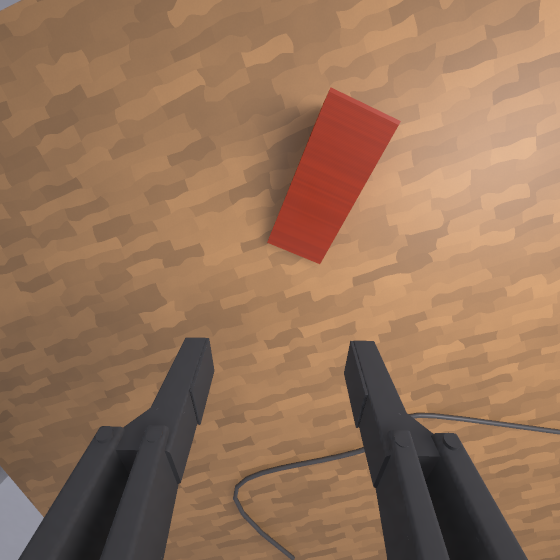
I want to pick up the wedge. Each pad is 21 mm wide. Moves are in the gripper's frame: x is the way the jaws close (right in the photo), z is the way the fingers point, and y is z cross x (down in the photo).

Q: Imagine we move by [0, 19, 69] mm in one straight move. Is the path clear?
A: Yes.

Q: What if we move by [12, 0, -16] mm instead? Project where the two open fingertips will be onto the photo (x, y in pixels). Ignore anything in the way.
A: [231, 385] and [382, 388]

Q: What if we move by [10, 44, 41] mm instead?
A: [247, 355] and [340, 357]

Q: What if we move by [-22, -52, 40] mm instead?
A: [171, 215] and [299, 217]

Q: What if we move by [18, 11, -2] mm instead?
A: [251, 376] and [382, 378]

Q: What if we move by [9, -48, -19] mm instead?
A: [209, 291] and [406, 295]

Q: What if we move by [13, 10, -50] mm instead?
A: [221, 489] and [408, 493]

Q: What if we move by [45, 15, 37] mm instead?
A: [302, 327] and [406, 329]

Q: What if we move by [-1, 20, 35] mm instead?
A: [226, 333] and [329, 335]
